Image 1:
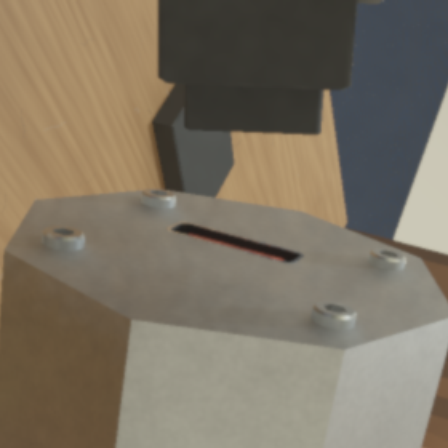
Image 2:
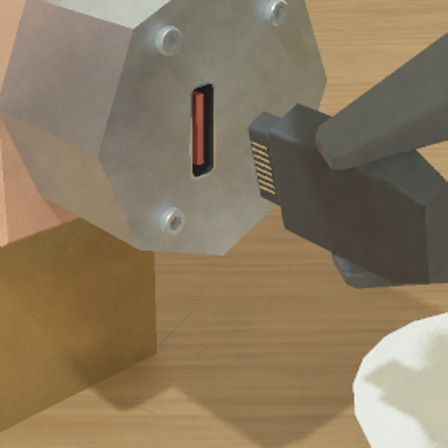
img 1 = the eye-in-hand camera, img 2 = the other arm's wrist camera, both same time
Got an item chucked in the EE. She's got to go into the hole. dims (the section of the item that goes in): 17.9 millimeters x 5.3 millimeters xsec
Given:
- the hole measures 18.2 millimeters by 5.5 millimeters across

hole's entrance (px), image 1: (235, 242)
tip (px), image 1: (252, 128)
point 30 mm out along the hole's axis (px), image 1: (272, 15)
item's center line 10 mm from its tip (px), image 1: (255, 49)
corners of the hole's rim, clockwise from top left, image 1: (167, 230), (183, 222), (302, 254), (290, 263)
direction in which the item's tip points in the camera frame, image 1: [-0.04, 0.88, 0.47]
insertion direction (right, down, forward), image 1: [-0.17, 0.90, 0.41]
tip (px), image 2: (262, 154)
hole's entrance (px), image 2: (202, 130)
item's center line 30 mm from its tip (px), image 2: (408, 220)
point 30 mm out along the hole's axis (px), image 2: (323, 178)
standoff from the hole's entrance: 15.8 mm
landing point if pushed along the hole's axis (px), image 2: (203, 131)
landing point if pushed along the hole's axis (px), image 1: (234, 242)
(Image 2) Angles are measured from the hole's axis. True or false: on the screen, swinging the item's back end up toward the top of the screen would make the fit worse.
False
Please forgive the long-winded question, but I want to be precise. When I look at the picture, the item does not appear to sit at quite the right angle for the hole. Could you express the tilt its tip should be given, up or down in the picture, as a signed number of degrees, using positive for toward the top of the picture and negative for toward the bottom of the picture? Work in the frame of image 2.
-2°
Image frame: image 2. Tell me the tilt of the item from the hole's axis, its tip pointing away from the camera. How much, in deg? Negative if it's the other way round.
-8
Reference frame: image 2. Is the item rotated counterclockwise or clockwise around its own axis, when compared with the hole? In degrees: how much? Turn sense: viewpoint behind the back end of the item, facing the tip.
counterclockwise, 20 degrees
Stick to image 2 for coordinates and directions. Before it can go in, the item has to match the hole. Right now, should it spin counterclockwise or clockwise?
clockwise
